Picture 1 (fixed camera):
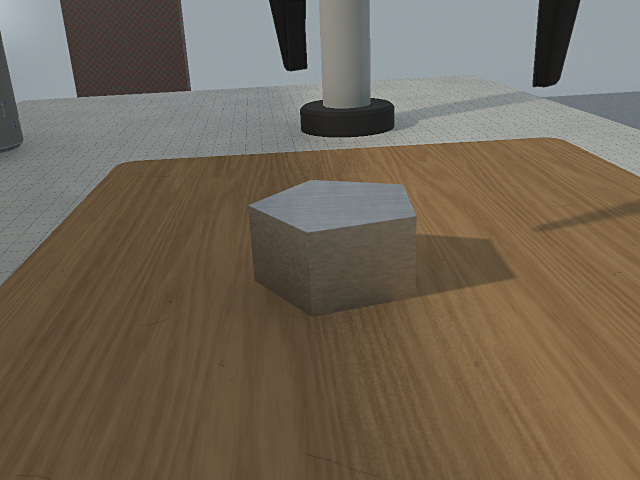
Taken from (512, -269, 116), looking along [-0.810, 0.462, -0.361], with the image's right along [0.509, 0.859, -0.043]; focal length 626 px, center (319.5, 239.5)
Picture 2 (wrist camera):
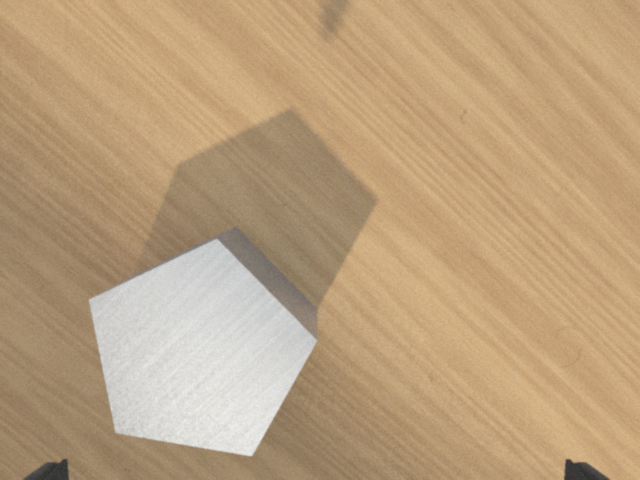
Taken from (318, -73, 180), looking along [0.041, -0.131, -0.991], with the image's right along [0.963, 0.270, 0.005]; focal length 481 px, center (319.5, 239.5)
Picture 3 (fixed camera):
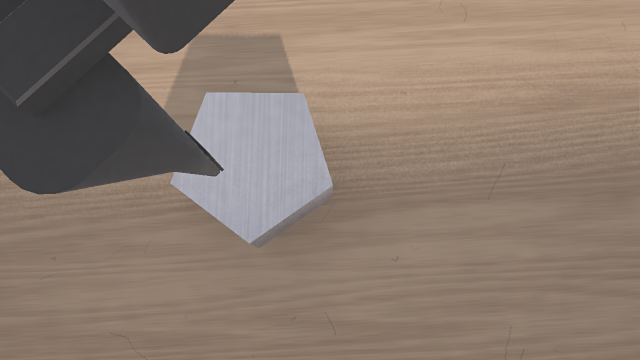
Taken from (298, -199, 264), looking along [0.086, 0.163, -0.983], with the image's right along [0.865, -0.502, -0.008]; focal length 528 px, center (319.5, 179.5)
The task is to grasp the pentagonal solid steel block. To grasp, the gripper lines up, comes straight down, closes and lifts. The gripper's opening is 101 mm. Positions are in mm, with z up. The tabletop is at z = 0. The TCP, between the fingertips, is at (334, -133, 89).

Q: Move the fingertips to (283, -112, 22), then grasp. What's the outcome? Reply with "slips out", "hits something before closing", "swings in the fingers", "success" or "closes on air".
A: slips out

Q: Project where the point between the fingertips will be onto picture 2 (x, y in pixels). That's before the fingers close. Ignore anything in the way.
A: (184, 259)

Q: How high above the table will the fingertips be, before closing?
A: 22 mm

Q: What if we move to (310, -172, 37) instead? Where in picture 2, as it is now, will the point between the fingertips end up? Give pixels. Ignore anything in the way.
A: (212, 466)

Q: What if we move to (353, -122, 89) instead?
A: (418, 456)
